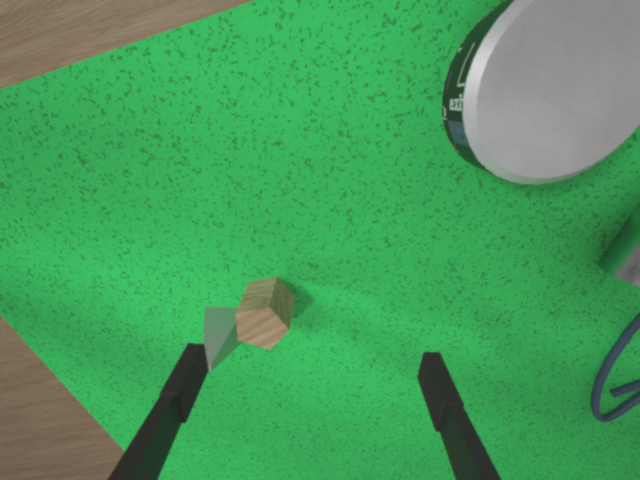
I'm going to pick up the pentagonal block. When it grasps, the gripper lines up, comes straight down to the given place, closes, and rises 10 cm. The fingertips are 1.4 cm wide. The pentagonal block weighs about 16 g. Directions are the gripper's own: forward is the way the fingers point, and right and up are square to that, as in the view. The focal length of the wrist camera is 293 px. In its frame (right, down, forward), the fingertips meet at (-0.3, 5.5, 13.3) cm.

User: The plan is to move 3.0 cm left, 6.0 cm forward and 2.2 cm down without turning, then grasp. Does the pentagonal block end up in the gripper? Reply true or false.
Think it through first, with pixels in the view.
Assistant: Open fingertips: (199, 309) and (342, 314)
Their height above the table: 1.9 cm
Way in: clear.
The fingers overlap it by 1.5 cm from their tips.
Width at the pads: 3.2 cm
Once gripped, the pads press on it head-on.
Weight: about 16 g
Center of mass: (265, 310), 0.1 cm horizontally from the middle of where it's gripped
The pads can hold that.
Answer: true

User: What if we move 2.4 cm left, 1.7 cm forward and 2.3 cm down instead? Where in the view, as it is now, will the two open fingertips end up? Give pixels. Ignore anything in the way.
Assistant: (179, 362) and (358, 368)

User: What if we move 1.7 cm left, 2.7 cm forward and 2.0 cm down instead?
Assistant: (197, 344) and (368, 350)
